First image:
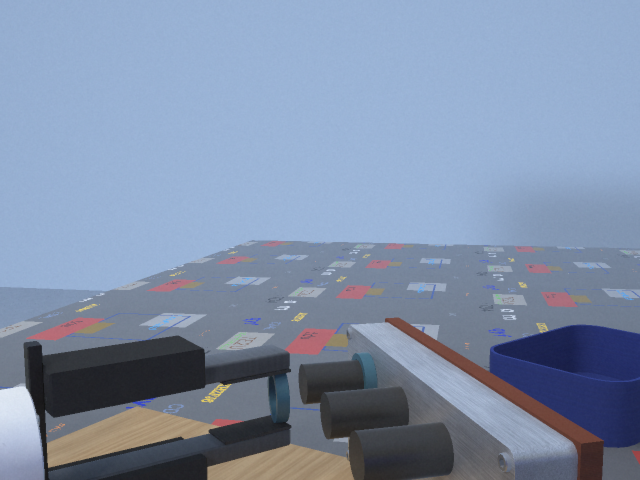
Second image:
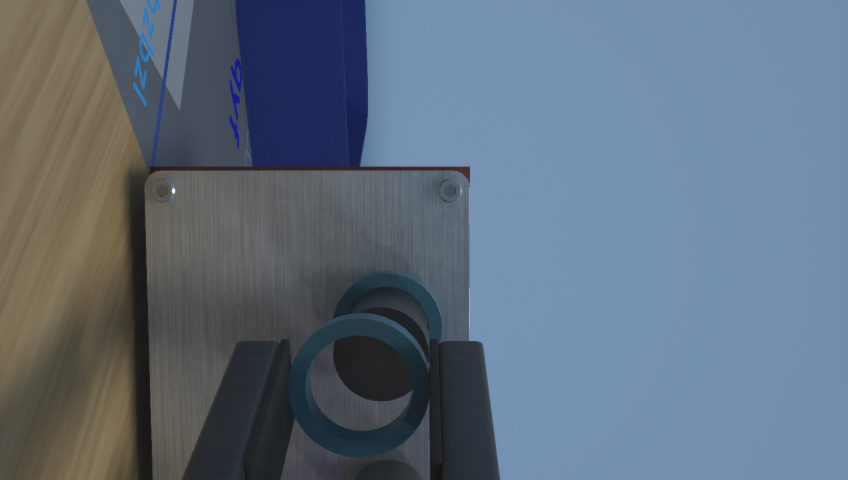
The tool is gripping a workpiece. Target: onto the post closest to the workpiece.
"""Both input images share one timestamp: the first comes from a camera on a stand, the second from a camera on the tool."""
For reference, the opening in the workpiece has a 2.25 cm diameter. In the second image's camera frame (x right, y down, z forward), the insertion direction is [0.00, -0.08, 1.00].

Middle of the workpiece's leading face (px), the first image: [284, 393]
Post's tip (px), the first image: [302, 384]
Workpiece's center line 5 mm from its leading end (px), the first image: [275, 394]
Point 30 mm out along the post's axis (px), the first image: [249, 388]
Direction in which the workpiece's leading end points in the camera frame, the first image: [0.97, -0.04, 0.25]
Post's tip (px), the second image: [380, 354]
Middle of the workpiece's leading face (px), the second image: [361, 380]
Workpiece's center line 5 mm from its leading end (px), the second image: [359, 386]
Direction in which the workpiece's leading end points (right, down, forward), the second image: [0.01, -0.08, 1.00]
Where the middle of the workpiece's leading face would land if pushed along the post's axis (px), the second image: [365, 368]
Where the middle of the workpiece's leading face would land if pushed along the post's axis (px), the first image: [304, 392]
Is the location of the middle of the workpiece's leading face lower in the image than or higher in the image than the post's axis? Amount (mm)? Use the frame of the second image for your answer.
3 mm lower
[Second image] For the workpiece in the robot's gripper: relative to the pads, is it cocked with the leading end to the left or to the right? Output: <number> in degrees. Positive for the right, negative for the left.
0.7
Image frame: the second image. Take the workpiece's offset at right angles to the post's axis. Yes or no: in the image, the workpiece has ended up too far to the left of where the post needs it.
Yes
